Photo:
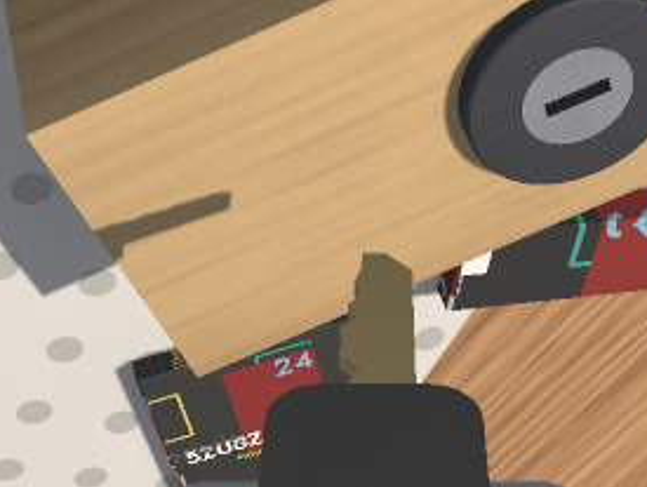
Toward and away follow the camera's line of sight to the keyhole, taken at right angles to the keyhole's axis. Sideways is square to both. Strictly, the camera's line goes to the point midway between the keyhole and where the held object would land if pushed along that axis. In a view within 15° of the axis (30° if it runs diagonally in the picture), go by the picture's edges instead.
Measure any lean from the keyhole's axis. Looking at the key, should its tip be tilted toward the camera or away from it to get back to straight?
toward
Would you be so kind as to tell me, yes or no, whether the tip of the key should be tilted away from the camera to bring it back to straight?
No
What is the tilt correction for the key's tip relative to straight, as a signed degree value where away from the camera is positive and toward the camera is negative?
-13°
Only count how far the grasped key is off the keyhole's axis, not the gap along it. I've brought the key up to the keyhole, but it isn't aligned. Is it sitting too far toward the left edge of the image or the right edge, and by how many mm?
The left edge, 28.8 mm
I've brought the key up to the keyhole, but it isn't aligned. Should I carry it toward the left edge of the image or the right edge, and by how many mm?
The right edge, 28.8 mm
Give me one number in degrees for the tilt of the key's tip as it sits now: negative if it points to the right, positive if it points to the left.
-11°
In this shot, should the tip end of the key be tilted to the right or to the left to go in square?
It should be tilted to the left.
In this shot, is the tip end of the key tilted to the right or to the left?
It's tilted to the right.
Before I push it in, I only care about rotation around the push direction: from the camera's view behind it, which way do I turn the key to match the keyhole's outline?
Counterclockwise
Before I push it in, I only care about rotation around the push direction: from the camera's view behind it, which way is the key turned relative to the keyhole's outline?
Clockwise
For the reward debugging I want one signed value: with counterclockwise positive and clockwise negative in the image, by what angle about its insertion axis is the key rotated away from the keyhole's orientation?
-19°
